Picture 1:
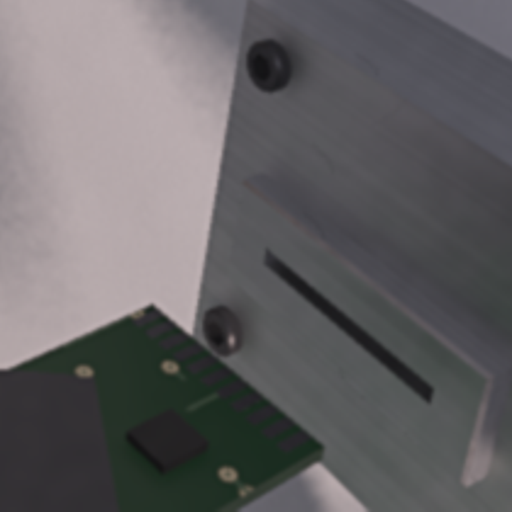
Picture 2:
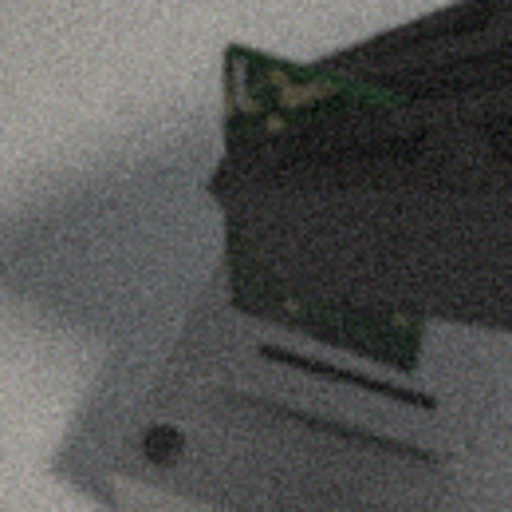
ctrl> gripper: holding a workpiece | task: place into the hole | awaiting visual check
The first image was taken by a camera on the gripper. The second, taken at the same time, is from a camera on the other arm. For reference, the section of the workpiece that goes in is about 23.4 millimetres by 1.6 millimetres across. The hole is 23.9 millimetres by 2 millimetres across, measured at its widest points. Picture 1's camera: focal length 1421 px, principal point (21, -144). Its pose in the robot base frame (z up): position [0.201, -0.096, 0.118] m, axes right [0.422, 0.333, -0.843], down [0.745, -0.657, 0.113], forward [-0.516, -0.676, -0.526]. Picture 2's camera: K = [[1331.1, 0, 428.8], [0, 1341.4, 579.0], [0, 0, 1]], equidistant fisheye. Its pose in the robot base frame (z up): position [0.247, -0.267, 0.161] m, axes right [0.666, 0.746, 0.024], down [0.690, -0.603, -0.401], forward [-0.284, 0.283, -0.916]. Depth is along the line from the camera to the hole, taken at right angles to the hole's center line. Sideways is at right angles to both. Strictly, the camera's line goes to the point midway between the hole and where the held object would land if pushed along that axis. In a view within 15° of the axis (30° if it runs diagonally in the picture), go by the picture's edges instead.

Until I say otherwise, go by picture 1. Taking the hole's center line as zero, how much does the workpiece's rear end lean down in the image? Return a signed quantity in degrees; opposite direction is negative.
4

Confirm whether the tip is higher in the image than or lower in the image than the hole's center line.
Lower

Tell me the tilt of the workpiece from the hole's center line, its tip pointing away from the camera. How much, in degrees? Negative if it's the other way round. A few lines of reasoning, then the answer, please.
If it were straight, the workpiece would be seen about 55° from end-on
It's seen about 52° from end-on
Its rear end leans 55 - 52 = 3° closer to the camera, so its tip points farther from the camera
So: 3

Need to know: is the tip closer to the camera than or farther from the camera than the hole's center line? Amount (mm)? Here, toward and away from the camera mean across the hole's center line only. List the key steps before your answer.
Picture 1: tip at (233, 376), hole at (343, 321)
Picture 2: tip at (321, 336), hole at (346, 376)
Let g be the gap along the axis, d the offset away from picture 1's camera, and s the offset downward in picture 1
s ≈ 1.0 mm
In picture 1 it looks 11.9 mm out along the axis: 0.78 g + 0.63 d = 11.9
In picture 2 it looks -2.7 mm across the axis (right is positive): -0.9 d + 0.43 s = -2.7
Solving: g = 12.4 mm, d = 3.5 mm
So: Farther, 3.5 mm
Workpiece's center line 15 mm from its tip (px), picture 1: (119, 435)
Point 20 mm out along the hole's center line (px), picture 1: (188, 382)
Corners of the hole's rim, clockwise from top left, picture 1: (266, 248), (434, 388), (430, 405), (263, 263)
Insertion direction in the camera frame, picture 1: [0.84, -0.11, 0.53]
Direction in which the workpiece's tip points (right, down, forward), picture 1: [0.79, -0.14, 0.60]
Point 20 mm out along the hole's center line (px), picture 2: (341, 281)
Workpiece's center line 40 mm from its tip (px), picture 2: (343, 103)
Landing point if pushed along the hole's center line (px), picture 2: (326, 393)
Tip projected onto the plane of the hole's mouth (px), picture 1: (327, 338)
